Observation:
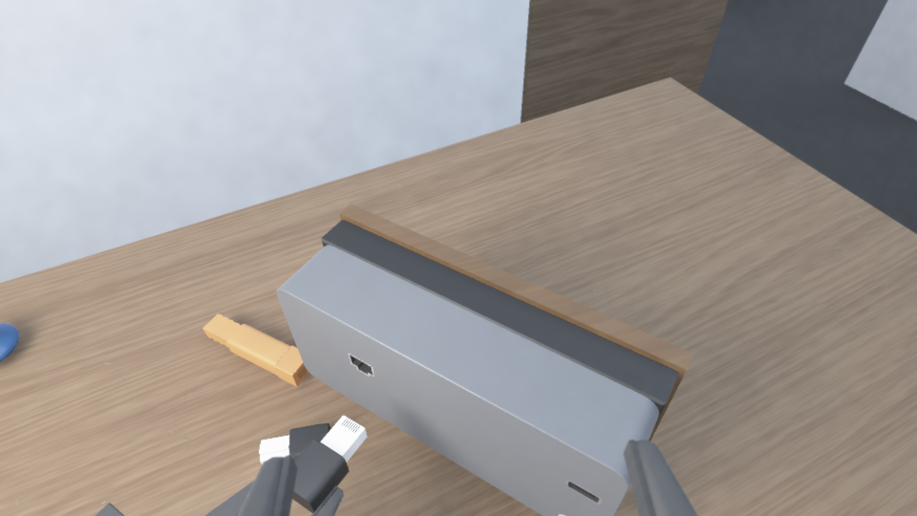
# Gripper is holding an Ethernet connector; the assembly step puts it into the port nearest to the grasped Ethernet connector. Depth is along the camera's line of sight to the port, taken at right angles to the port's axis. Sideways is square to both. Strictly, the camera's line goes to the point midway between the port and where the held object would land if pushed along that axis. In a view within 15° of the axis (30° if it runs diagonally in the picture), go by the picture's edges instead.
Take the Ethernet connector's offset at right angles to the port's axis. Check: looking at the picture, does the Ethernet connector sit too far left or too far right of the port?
Too far right

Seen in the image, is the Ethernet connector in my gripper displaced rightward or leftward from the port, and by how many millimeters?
Rightward, 14.9 mm
